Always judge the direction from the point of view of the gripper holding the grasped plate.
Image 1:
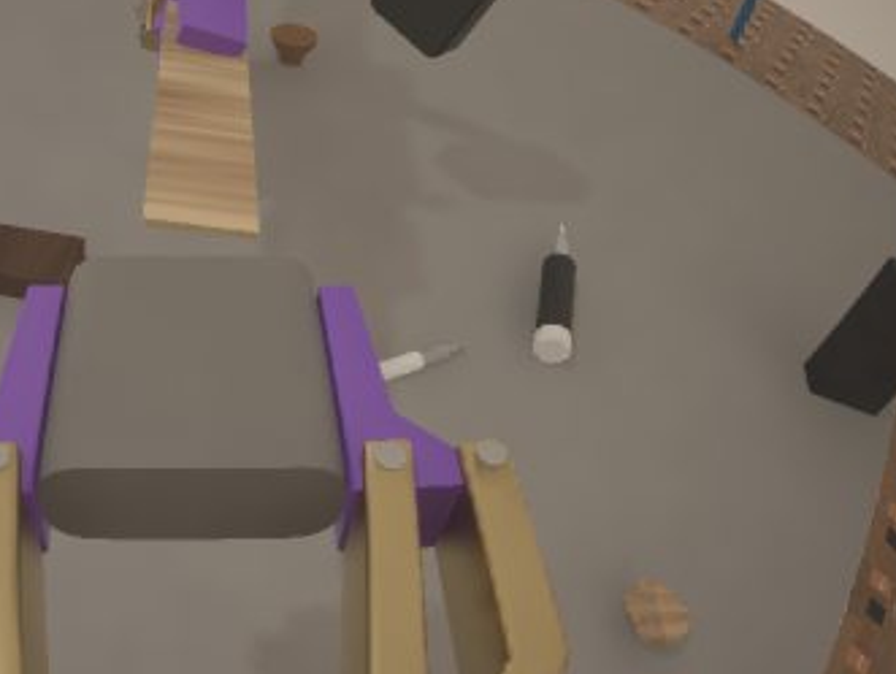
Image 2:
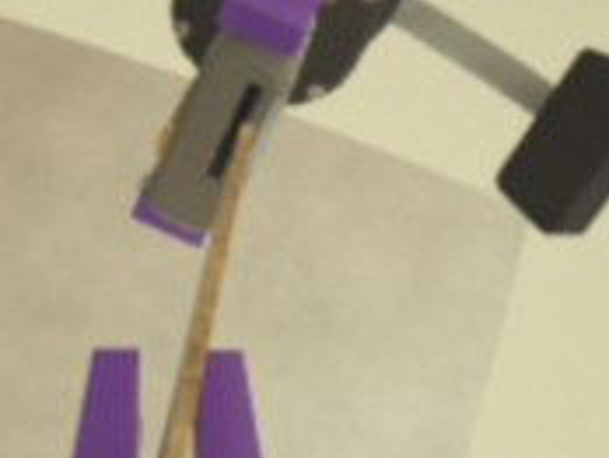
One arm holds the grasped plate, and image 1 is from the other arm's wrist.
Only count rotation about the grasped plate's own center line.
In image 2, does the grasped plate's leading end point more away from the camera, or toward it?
Away
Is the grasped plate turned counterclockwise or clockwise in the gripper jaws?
Clockwise
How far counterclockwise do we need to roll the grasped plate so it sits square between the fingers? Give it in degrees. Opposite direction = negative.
12
